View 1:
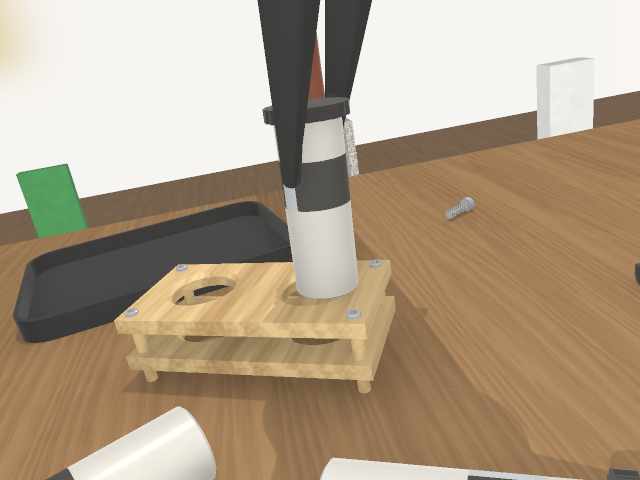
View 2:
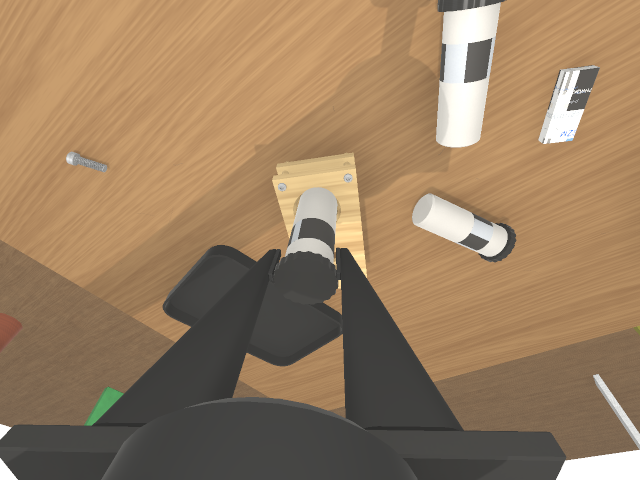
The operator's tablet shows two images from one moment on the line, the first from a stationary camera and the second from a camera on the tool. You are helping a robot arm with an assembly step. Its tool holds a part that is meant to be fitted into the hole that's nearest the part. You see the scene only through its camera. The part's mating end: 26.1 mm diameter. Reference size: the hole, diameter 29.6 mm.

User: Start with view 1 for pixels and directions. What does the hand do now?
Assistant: Swing the part's rear end 2.3 degrees left, pivoting on its tip. Shift the part 5.3 mm left and 4.2 mm to the far side. Then push it straight in.
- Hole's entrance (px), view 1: (315, 286)
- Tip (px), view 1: (327, 286)
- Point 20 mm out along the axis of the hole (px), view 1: (307, 243)
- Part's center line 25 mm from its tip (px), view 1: (321, 230)
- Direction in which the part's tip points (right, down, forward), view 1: [0.12, 0.94, 0.33]
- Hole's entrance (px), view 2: (317, 211)
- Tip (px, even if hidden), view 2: (318, 203)
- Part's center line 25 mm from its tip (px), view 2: (314, 224)
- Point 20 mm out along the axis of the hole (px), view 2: (315, 228)
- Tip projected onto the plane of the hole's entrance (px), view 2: (318, 202)
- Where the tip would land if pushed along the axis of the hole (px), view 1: (328, 288)
